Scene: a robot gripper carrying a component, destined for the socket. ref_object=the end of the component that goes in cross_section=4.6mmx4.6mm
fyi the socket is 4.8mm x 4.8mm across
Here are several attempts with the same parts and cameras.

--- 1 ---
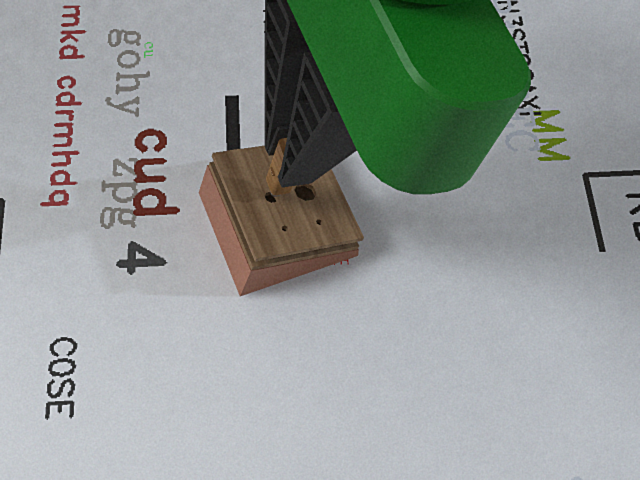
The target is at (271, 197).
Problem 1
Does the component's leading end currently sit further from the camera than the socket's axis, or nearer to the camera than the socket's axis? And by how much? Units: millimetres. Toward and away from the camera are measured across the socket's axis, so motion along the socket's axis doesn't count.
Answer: 0.8 mm further

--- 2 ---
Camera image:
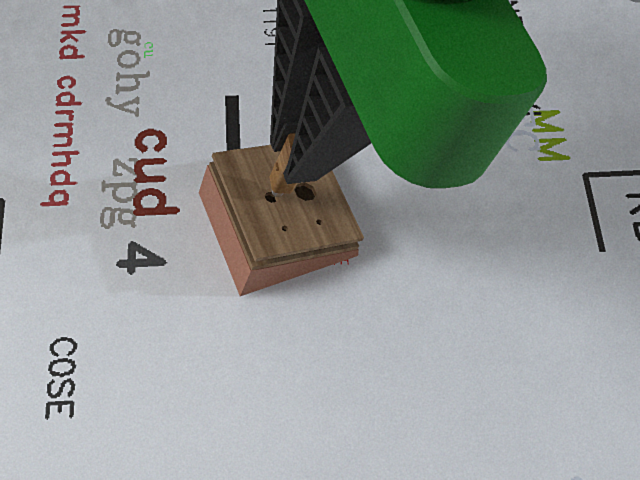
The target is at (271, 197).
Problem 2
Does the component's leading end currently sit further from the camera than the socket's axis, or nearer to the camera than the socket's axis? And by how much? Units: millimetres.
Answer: 1.0 mm further

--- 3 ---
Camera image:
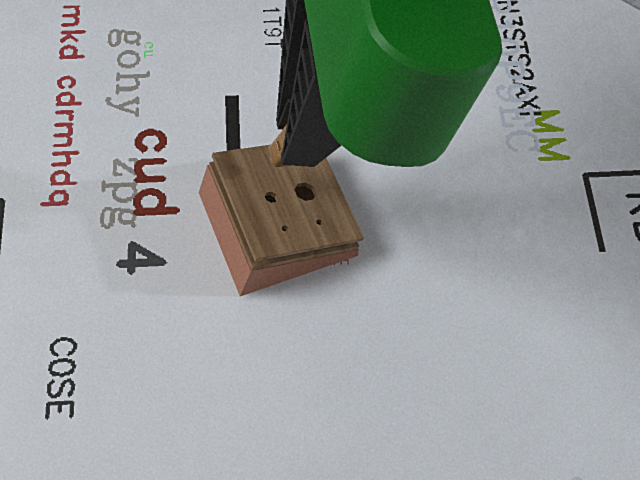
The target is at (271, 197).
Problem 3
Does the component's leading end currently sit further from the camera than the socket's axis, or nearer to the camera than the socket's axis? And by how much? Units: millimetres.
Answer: 8.7 mm further

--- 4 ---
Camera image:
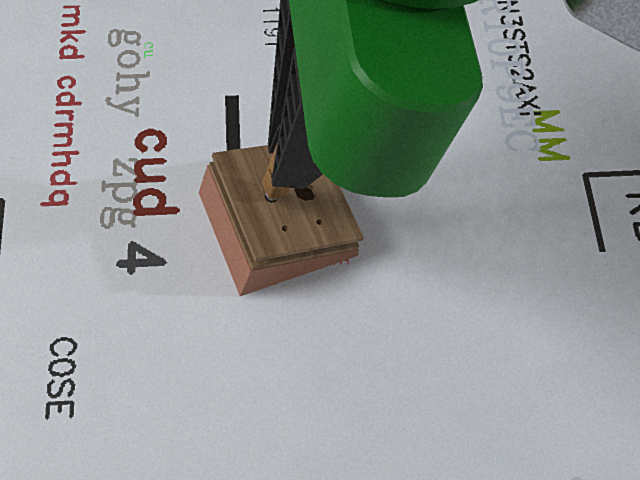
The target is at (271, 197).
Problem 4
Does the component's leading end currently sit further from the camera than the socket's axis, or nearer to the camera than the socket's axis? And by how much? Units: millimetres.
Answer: 0.0 mm

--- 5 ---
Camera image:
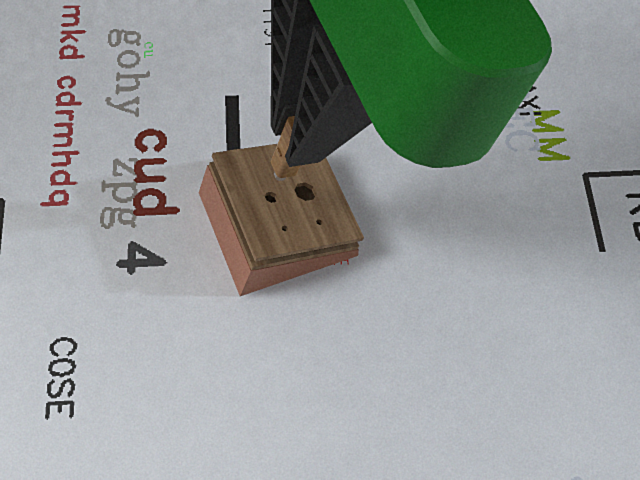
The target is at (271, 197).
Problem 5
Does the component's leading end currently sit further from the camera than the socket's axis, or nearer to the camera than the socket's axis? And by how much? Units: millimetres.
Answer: 0.0 mm

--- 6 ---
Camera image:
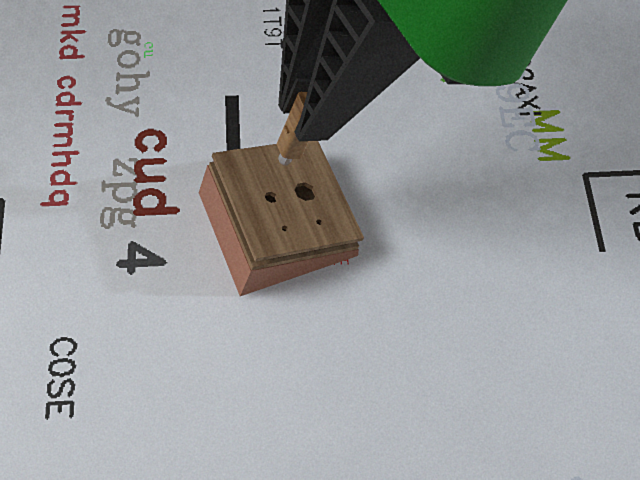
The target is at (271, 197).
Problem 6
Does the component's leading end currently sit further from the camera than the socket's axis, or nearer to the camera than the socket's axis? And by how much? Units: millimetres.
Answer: 4.0 mm further

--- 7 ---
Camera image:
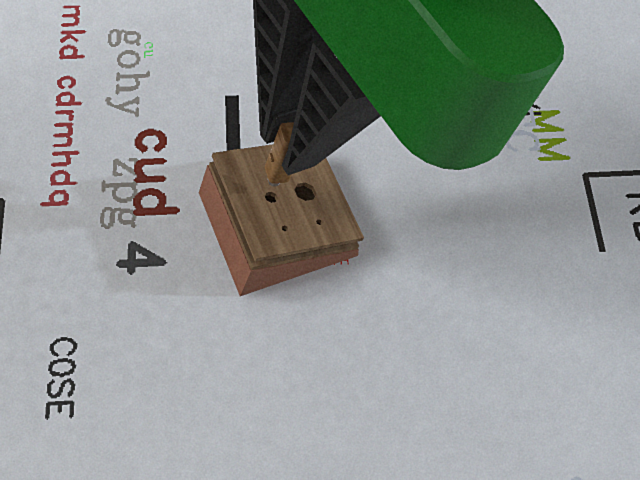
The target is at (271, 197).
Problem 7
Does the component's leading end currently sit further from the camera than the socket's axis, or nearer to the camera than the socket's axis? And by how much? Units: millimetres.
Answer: 0.4 mm further

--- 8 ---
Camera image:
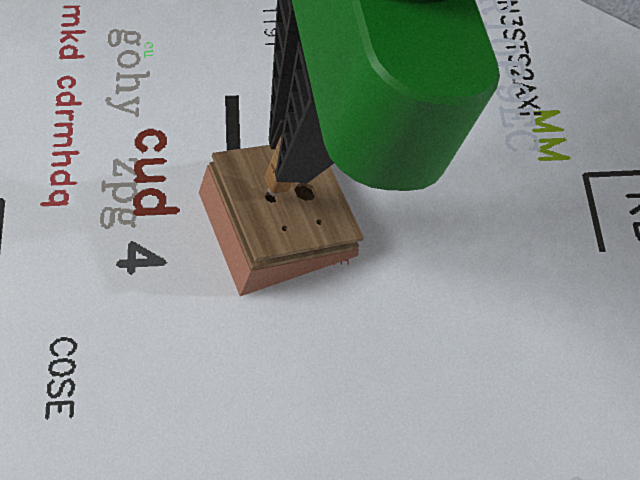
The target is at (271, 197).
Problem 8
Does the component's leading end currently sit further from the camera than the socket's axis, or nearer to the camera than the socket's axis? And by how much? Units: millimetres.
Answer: 0.0 mm
